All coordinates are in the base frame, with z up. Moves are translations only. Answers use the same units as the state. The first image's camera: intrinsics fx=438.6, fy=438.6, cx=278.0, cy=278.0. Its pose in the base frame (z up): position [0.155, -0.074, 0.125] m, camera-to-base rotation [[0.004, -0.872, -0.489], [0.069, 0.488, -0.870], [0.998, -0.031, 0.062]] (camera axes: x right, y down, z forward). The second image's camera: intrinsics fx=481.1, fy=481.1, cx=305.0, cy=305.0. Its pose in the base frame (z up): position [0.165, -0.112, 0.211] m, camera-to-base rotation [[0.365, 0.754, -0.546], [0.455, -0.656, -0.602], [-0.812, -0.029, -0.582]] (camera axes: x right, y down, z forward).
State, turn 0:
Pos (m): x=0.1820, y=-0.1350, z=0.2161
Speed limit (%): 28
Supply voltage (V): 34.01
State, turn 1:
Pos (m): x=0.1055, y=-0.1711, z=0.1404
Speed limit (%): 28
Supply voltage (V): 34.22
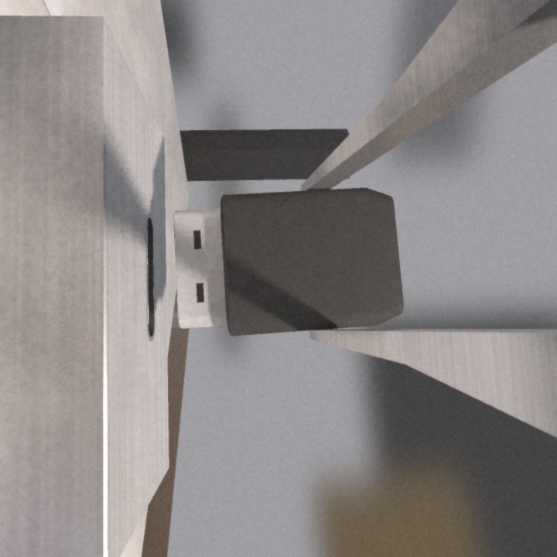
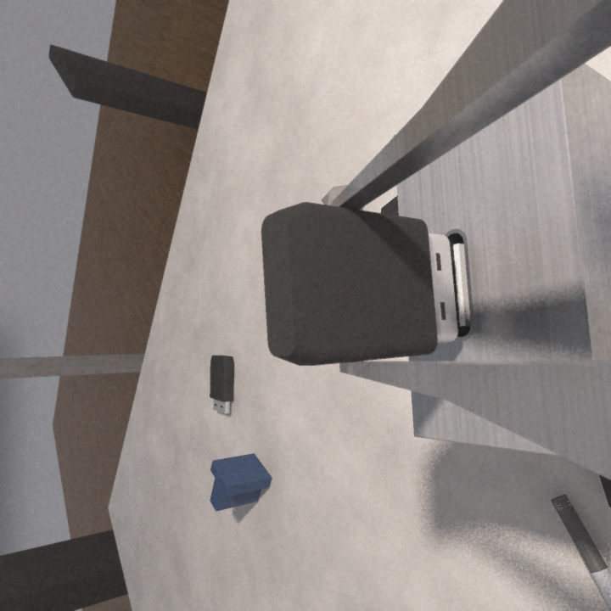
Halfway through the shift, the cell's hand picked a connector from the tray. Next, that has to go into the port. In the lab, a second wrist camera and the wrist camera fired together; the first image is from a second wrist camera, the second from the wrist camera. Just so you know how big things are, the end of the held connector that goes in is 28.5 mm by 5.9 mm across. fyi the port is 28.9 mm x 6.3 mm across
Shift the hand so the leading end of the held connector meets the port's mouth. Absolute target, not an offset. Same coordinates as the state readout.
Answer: x=0.1038, y=-0.1710, z=0.1338
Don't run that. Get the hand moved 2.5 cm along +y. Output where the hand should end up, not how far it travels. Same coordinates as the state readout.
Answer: x=0.1055, y=-0.1461, z=0.1404
